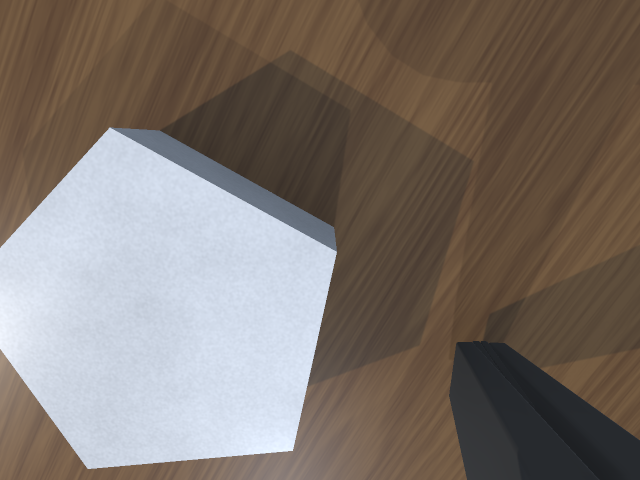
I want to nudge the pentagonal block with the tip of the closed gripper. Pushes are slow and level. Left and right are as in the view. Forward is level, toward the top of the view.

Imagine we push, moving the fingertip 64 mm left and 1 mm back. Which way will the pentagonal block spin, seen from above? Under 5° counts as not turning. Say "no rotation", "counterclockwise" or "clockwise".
clockwise
